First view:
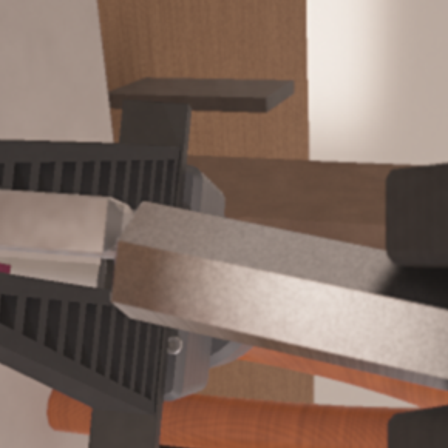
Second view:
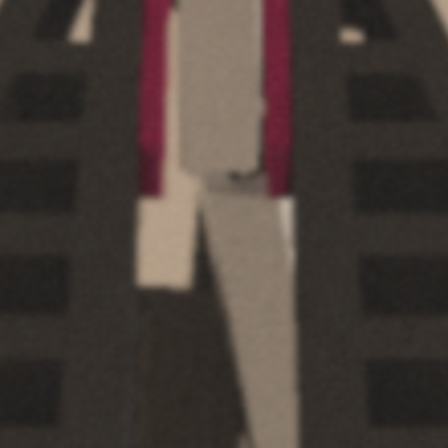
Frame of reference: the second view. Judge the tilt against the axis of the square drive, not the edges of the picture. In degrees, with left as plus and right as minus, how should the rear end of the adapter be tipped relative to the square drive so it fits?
+7°
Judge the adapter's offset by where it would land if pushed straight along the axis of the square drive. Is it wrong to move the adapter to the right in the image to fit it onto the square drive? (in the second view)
Yes
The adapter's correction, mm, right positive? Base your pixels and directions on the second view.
-3.5 mm
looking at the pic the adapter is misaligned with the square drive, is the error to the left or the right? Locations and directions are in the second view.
to the right
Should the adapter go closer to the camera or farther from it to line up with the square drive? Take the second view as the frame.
Closer
